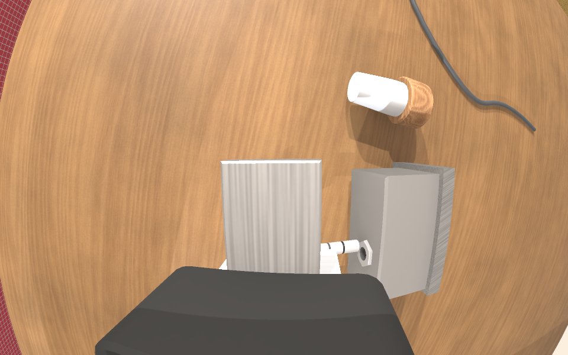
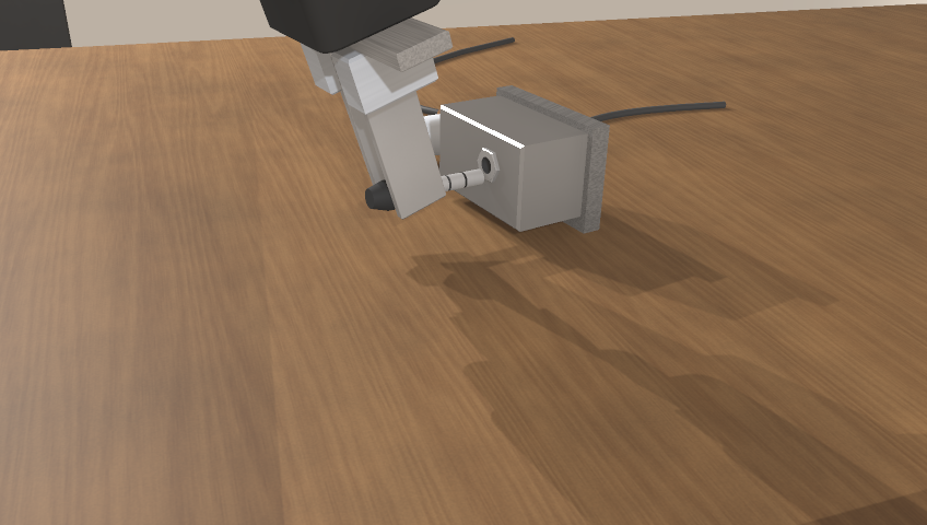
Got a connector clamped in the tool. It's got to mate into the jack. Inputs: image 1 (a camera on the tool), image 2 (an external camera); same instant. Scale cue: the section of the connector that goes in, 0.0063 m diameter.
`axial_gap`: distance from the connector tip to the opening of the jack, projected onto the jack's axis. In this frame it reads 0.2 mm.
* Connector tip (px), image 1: [358, 245]
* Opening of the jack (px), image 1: [362, 253]
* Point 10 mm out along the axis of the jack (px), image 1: [344, 256]
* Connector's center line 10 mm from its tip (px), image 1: [340, 247]
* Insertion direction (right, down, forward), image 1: [0.98, -0.04, 0.19]
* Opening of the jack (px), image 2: [486, 165]
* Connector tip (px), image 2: [481, 176]
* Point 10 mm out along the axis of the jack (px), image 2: [465, 169]
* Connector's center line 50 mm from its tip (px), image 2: [372, 198]
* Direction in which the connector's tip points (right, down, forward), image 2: [0.85, -0.22, 0.48]
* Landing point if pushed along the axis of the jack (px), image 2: [482, 176]
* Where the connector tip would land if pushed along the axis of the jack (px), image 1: [358, 245]
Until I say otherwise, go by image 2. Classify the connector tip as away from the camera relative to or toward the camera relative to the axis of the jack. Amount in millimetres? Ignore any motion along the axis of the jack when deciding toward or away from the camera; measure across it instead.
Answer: Away, 5 mm
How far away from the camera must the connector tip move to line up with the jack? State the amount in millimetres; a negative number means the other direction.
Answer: -5
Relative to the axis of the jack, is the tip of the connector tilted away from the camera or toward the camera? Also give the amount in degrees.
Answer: 0 deg
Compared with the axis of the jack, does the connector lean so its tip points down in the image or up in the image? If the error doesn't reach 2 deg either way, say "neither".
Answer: neither
